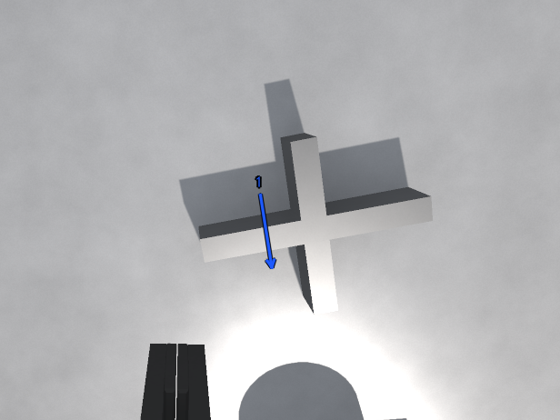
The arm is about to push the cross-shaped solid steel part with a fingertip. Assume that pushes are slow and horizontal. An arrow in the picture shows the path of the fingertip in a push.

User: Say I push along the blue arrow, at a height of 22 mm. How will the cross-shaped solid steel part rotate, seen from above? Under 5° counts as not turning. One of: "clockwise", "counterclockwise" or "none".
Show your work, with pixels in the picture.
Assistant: The push goes from [260, 194] to [271, 267].
In the picture, it goes mostly down.
The center of mass is at [309, 223]. Projected to the push's height, it's at [312, 227].
The push's line passes left of the center of mass.
Pushing down, left of the center of mass, turns it counterclockwise.
Answer: counterclockwise
